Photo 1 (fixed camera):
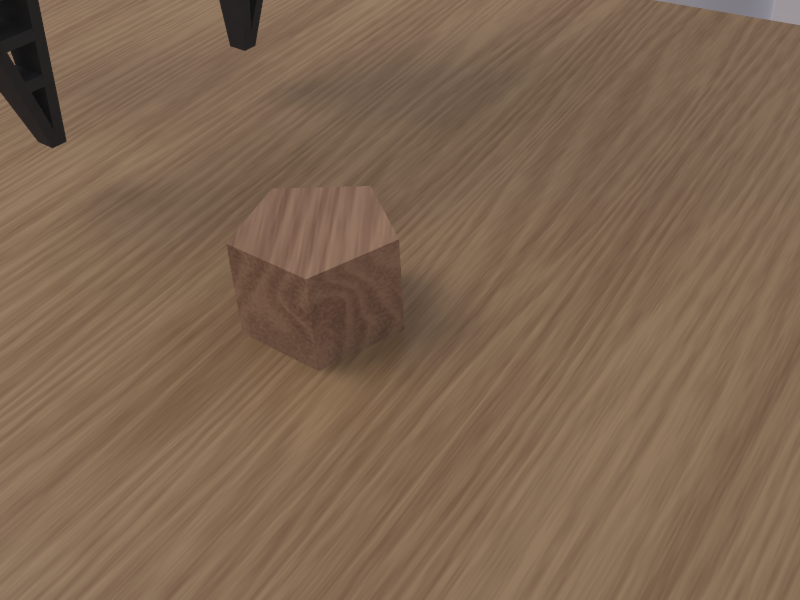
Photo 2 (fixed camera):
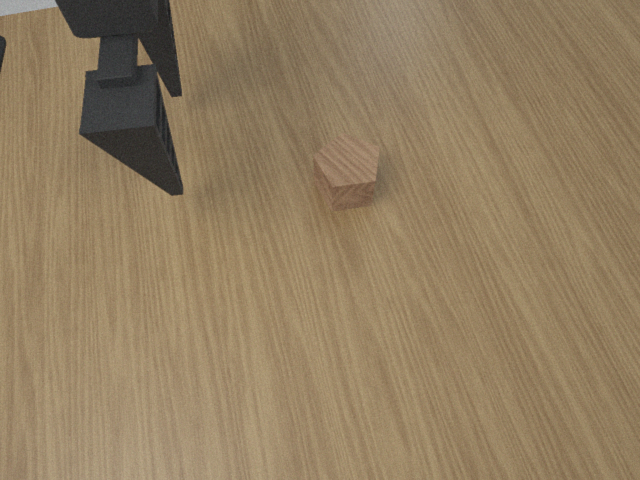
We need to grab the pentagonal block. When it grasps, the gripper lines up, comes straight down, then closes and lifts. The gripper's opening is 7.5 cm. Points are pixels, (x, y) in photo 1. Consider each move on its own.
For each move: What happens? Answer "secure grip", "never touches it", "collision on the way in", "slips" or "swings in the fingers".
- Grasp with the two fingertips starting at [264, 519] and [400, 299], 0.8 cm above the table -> collision on the way in
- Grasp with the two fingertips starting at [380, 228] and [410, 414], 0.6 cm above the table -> secure grip
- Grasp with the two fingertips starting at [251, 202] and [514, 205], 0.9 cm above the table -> never touches it
